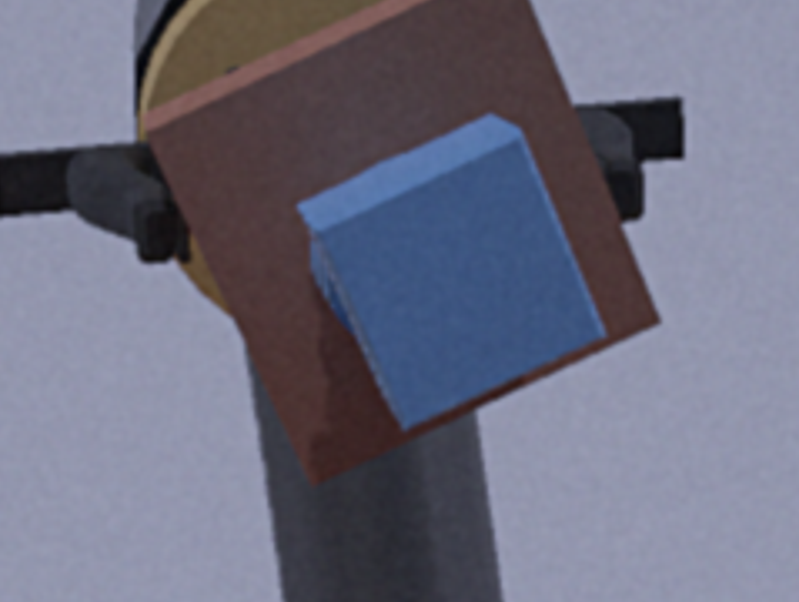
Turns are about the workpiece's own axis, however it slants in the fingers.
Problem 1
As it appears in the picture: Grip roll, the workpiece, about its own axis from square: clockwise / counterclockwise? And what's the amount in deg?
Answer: 20.0 degrees counterclockwise
